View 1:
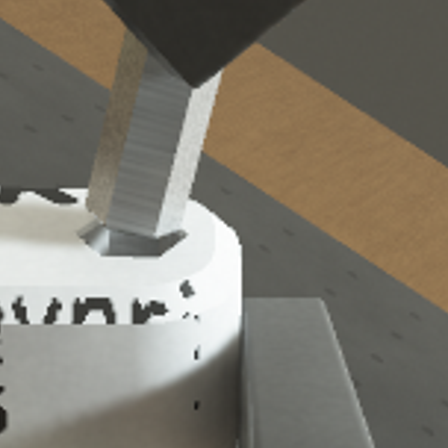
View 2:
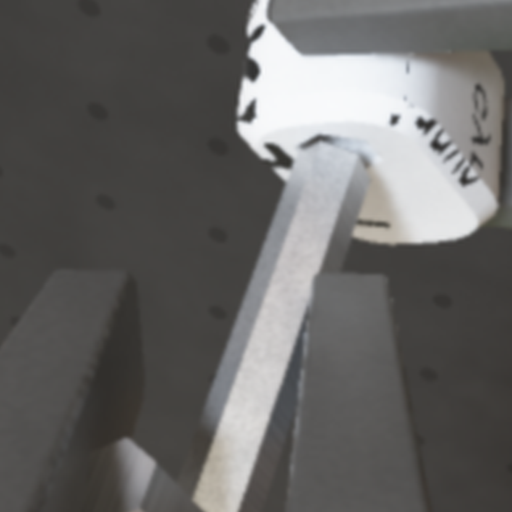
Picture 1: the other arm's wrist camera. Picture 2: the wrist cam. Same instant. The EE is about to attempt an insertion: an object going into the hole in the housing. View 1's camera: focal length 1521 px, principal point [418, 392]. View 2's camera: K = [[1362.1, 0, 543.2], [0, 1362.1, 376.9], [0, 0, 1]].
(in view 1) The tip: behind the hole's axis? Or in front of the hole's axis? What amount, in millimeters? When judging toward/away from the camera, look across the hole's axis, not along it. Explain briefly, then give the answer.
View 1: tip at [131, 222], hole at [131, 234]
View 2: tip at [335, 162], hole at [338, 153]
Let g be the gap along the axis, d the offset away from view 1's camera, and s the offset to the right in view 1
s ≈ 0.0 mm
In view 1 it looks 0.9 mm out along the axis: 0.89 g + 0.45 d = 0.9
In view 2 it looks -0.2 mm across the axis (right is positive): -0.87 d - 0.5 s = -0.2
Solving: g = 0.9 mm, d = 0.2 mm
Final answer: 0.2 mm behind

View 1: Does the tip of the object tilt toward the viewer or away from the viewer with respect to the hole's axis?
toward

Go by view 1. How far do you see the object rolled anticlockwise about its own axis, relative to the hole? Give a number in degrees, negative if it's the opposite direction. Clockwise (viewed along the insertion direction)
-2

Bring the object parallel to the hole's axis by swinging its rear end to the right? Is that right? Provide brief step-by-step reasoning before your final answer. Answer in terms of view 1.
Tip at [131, 222]
10 mm back along its center line: [164, 91]
If it were straight, that would be at [127, 91]
The difference has a component of 36.6 px to the right
At about 14.69 px/mm, that's 36.6 / 14.69 = 2.5 mm
Its rear end leans asin(2.5 / 10) = 14° that way, so its tip points to the left
Final answer: no

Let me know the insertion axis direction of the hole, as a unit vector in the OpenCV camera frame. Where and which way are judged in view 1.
[-0.08, 0.84, 0.54]

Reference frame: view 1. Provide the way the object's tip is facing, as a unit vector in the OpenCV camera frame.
[-0.30, 0.86, 0.41]

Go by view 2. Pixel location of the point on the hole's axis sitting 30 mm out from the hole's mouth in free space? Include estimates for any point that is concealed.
[309, 473]

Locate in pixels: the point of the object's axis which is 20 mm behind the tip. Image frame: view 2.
[271, 347]

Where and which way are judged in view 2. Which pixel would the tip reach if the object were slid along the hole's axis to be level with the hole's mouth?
[336, 154]

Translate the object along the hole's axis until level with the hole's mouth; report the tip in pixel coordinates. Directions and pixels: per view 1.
[131, 232]
